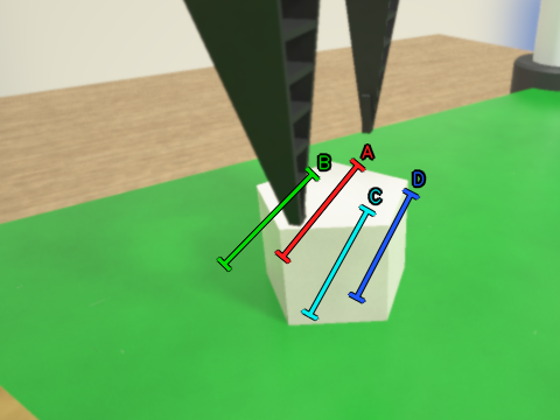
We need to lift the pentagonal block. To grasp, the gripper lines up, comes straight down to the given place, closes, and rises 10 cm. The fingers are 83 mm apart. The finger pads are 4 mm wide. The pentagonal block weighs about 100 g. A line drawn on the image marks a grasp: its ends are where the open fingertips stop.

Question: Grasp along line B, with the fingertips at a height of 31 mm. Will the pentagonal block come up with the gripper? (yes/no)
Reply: no
